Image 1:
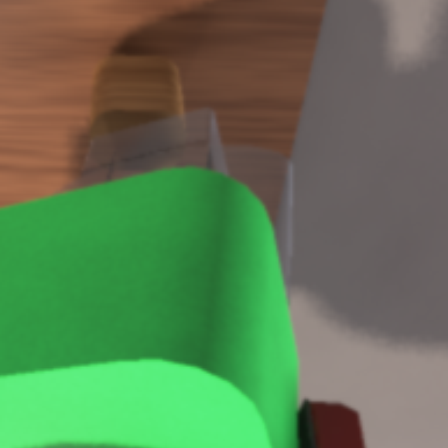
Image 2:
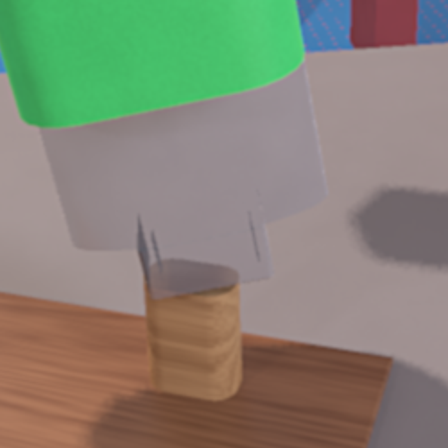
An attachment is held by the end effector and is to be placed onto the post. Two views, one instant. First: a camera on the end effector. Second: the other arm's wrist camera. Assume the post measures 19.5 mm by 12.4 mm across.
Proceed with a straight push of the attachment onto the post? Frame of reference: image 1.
Not yet. Swing the attachment's rear end 9 deg to the right and 2 deg nearer to the camera, pivoting on its leading end. Twist it 21 deg clockwise, as seen from its rear end. Move the attachment 0.0047 m to the left and 0.0026 m nearer to the camera. Then guide it straight on.

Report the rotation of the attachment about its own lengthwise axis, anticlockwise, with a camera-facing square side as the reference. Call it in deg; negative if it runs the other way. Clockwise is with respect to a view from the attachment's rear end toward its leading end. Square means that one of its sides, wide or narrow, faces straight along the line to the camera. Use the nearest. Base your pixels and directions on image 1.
28
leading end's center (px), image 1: (162, 163)
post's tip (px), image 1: (137, 141)
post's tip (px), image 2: (191, 276)
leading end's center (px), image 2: (210, 266)
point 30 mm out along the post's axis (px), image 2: (184, 144)
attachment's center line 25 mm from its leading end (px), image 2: (184, 156)
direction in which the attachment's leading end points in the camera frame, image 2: [0.22, 0.88, 0.42]
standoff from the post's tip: 0.0045 m
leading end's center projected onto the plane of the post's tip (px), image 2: (210, 285)
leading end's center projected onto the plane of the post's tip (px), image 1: (161, 151)

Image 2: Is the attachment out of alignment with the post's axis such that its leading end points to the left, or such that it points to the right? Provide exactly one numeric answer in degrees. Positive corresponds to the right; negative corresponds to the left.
10

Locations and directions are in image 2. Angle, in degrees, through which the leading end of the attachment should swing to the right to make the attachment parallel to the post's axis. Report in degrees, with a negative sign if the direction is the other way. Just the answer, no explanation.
-10

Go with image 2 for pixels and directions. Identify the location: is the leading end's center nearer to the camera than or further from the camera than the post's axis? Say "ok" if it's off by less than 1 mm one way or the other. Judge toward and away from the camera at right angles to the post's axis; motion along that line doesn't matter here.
nearer

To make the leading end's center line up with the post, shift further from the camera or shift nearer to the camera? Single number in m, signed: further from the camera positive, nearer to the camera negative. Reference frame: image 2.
0.0036
